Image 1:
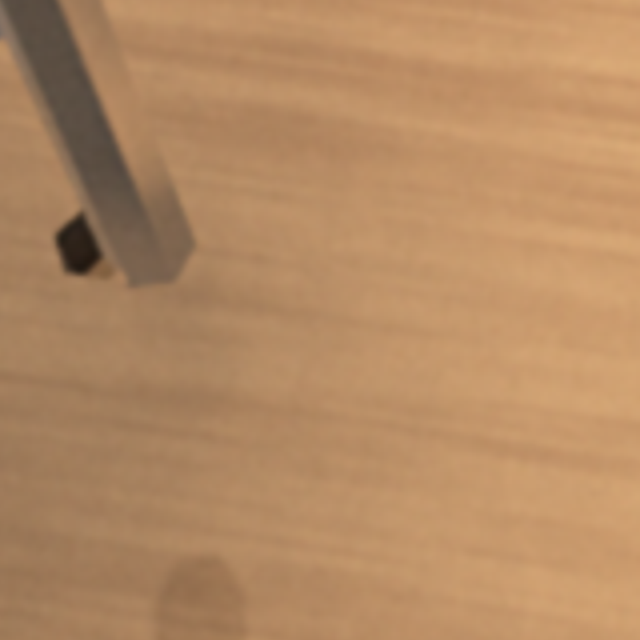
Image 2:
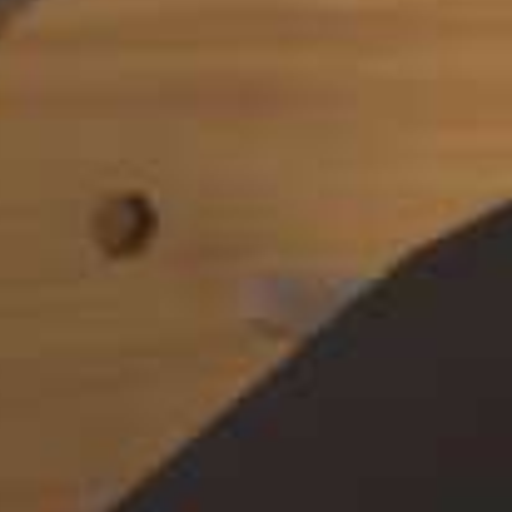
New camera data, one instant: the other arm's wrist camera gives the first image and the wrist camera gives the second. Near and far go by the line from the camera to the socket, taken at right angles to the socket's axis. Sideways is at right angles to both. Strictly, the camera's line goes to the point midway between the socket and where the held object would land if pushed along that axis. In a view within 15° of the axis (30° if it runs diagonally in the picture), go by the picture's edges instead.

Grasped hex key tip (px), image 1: (151, 253)
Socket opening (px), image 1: (96, 242)
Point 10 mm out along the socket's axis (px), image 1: (56, 169)
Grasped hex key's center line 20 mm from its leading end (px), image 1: (73, 69)
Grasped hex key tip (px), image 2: (270, 301)
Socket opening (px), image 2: (124, 225)
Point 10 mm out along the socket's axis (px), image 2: (160, 235)
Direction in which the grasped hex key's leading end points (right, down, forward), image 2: [-0.46, 0.01, 0.89]
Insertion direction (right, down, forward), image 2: [-0.45, -0.04, 0.89]
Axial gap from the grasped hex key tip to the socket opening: 12 mm
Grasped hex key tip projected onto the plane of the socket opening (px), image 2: (223, 286)
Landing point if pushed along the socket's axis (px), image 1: (193, 334)
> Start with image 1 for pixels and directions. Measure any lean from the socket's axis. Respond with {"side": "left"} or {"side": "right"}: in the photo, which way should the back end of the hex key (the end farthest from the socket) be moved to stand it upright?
{"side": "left"}
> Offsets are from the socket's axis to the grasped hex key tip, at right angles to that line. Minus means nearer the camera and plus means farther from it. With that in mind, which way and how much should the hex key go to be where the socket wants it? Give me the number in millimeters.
+9 mm
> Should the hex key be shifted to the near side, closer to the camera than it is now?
No
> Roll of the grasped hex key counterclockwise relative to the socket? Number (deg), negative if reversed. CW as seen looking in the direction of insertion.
19
